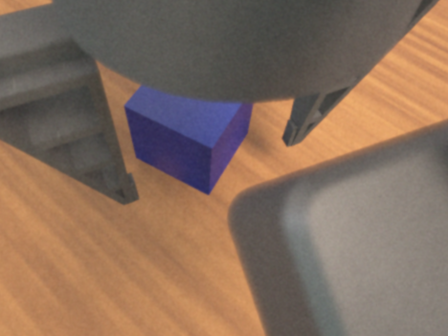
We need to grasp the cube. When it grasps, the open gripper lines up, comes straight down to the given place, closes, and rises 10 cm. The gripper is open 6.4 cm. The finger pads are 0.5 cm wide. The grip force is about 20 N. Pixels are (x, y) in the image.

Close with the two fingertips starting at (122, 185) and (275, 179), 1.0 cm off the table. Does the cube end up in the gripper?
No
